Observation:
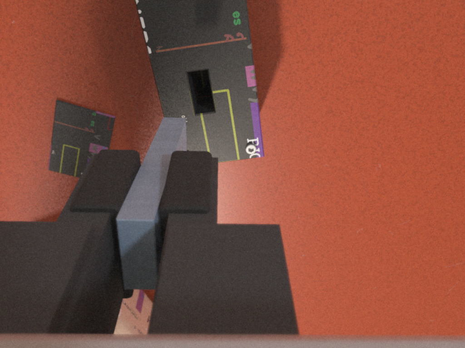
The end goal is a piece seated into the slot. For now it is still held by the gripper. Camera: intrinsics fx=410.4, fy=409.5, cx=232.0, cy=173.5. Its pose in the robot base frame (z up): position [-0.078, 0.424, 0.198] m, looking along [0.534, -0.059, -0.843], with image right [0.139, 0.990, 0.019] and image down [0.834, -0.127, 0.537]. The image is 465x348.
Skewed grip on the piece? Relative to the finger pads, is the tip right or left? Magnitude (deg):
Right, 1°
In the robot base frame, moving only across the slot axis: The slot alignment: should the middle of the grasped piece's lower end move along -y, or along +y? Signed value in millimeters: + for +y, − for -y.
6.7
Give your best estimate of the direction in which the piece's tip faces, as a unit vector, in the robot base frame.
[0.11, 0.00, -0.99]
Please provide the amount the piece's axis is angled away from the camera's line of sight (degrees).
23°
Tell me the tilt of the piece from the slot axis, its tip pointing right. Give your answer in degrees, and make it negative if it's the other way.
2
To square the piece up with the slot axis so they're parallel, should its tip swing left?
Yes
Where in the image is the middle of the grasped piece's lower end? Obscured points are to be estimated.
(175, 142)
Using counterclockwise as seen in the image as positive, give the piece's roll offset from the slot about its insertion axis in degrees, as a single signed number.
-10
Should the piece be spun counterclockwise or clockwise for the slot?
Counterclockwise
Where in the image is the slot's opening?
(201, 92)
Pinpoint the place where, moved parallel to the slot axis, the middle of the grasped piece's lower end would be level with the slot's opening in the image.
(185, 96)
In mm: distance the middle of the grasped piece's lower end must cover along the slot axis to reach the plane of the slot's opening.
39.1 mm
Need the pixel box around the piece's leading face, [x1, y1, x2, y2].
[163, 117, 187, 166]
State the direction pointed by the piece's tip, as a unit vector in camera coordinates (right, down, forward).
[0.00, -0.44, 0.90]
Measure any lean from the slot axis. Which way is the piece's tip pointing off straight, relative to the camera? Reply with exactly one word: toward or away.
away
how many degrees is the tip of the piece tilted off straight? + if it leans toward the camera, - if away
-6°
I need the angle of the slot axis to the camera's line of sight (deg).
22°
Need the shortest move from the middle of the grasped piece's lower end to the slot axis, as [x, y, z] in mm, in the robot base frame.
[-0.6, 6.7, 0.0]
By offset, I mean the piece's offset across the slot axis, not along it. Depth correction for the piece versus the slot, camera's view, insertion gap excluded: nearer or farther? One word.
nearer
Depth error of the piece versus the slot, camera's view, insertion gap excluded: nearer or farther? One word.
farther
